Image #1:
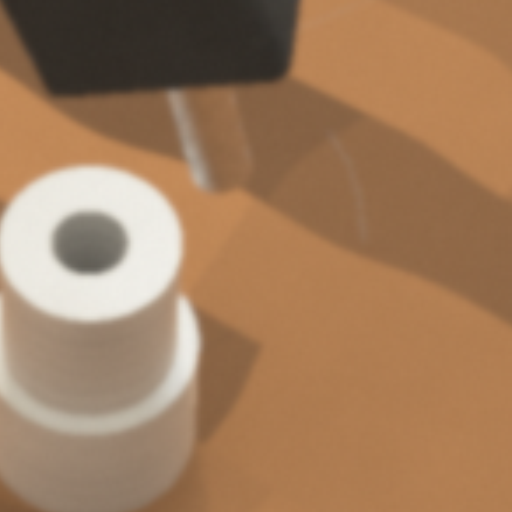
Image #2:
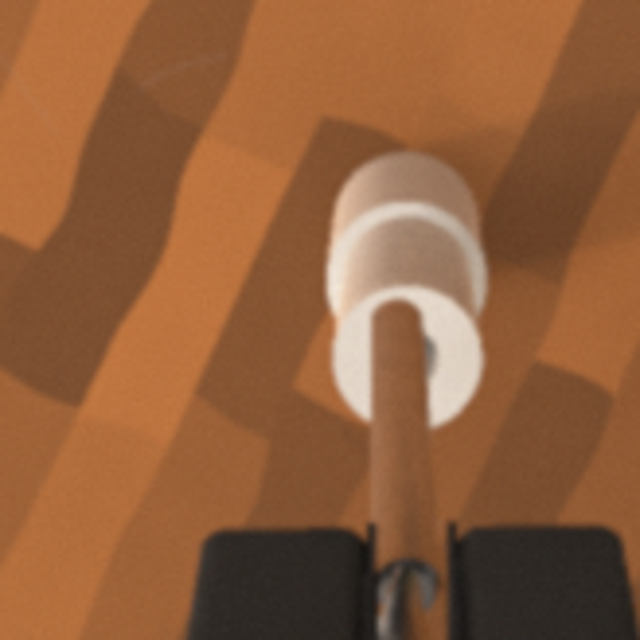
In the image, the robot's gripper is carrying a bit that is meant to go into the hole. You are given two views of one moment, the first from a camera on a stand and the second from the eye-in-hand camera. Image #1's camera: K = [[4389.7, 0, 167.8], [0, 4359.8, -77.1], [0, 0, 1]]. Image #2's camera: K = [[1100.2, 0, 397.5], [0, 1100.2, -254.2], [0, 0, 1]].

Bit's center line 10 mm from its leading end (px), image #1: (206, 113)
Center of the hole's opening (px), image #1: (89, 242)

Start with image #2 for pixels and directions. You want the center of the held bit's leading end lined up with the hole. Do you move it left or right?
Right

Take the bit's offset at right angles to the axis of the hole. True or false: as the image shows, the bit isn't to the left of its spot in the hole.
False
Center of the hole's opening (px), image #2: (407, 359)

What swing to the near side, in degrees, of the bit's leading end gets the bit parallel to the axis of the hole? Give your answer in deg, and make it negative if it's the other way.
-10

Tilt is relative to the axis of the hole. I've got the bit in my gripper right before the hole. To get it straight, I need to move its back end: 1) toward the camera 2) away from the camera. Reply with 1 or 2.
1
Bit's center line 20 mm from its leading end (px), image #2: (402, 475)
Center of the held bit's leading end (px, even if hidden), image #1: (222, 171)

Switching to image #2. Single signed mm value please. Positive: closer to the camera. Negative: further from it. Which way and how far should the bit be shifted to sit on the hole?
-12.7

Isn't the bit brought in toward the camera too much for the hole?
Yes
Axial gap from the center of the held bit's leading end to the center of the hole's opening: 13.5 mm
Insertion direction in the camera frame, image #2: [0.00, -0.03, 1.00]
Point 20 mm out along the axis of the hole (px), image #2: (408, 472)
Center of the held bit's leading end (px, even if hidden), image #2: (396, 318)
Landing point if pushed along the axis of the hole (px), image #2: (397, 256)
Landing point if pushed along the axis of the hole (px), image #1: (219, 248)
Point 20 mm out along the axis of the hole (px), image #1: (90, 128)
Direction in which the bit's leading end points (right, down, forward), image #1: [0.16, 0.59, 0.79]
